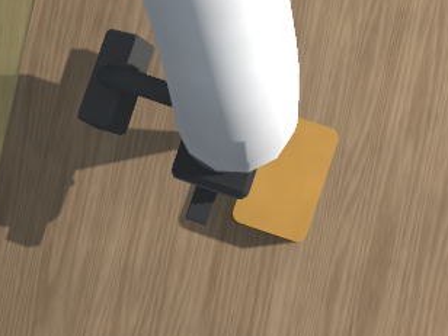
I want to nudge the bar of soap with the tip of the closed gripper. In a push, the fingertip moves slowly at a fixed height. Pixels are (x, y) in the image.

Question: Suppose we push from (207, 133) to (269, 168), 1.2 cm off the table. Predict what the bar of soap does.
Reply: It slides along with almost no turn.
